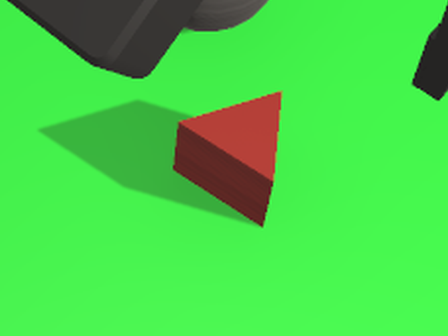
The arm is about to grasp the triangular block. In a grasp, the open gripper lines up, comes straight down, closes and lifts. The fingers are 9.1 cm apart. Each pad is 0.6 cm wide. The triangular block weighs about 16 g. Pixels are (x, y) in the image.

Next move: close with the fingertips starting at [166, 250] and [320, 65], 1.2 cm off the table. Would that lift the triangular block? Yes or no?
Yes
